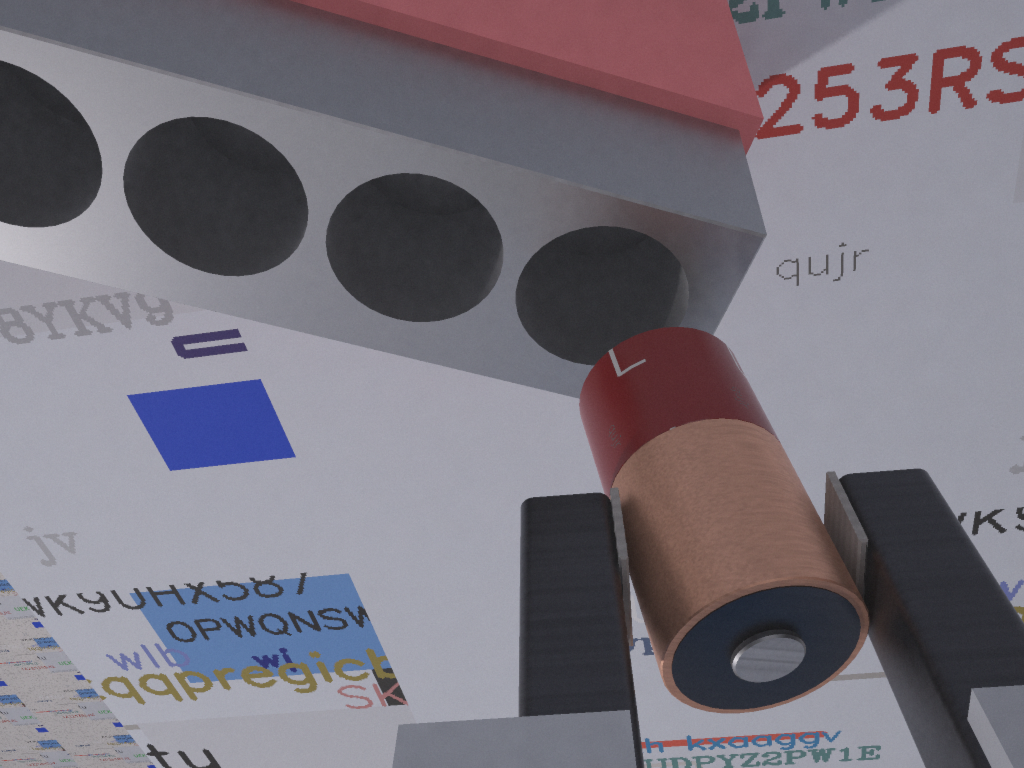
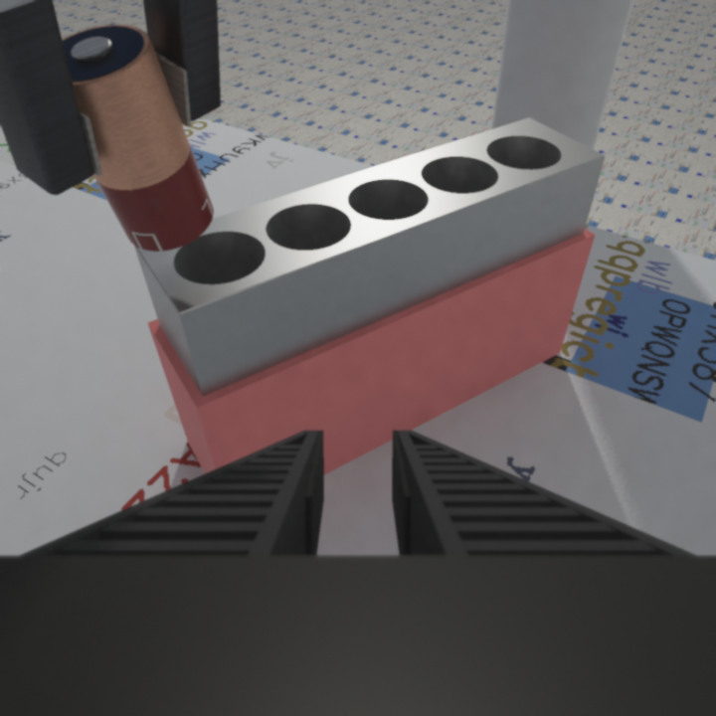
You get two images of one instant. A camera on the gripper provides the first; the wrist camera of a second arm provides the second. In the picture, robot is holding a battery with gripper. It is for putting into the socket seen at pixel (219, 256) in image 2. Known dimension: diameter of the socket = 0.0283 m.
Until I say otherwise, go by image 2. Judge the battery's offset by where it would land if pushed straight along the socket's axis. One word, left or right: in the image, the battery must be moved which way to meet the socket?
right

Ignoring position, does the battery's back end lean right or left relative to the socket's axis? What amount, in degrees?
left, 8°

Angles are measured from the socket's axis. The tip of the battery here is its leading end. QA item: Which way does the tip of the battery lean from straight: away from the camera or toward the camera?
The tip leans 8° away from the camera.

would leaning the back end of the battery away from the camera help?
yes
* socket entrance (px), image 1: (601,299)
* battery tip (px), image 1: (659,392)
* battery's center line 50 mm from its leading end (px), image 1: (766,651)
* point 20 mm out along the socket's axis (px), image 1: (605,379)
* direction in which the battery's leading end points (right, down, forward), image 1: [-0.15, -0.62, 0.77]
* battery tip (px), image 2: (170,220)
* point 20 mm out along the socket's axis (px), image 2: (207,198)
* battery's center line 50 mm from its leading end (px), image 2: (93,52)
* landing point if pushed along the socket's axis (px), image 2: (180,260)
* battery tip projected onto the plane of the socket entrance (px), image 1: (653,337)

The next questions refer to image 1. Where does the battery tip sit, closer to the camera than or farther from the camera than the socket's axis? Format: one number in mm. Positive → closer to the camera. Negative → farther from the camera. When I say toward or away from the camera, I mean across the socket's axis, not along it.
-8.7

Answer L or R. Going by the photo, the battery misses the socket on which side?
R

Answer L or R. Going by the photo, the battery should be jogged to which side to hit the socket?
L

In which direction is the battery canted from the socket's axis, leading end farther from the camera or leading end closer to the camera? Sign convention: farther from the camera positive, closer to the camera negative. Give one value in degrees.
1
